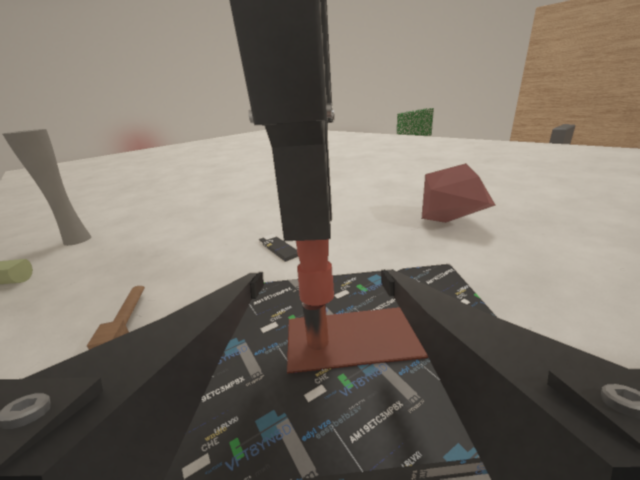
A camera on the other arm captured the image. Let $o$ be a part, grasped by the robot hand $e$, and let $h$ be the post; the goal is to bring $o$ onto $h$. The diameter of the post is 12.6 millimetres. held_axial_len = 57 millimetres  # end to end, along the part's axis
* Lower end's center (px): (317, 296)
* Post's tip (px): (313, 302)
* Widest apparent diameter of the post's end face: 23 px
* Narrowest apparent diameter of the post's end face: 15 px
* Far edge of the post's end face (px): (313, 295)
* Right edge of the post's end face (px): (325, 301)
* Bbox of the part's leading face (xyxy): [300, 288, 334, 306]
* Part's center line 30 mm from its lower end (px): (312, 243)
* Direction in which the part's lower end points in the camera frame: [0.07, 0.94, 0.35]
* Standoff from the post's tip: 3.9 mm
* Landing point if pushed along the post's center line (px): (317, 302)
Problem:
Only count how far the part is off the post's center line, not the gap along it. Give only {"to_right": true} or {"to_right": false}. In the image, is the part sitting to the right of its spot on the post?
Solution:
{"to_right": true}
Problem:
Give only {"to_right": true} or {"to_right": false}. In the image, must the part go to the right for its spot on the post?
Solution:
{"to_right": false}
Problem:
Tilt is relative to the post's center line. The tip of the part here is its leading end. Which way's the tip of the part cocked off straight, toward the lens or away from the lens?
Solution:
Toward
